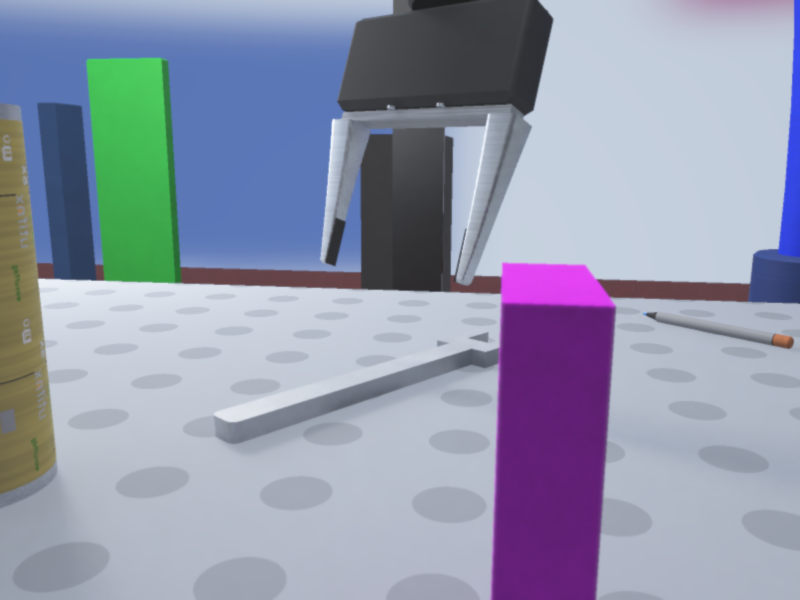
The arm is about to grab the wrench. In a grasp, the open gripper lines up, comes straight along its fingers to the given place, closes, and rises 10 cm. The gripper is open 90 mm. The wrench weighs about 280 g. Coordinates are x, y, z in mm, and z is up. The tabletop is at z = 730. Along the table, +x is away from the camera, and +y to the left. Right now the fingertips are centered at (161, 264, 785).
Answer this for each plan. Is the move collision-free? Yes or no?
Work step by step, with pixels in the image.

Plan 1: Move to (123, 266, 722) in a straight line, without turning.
Path of the gripper's tip: (389, 273) to (383, 408)
Height above the table: 55 mm to -8 mm
After 63 mm, a finger hits the table at (327, 371).
Answer: No
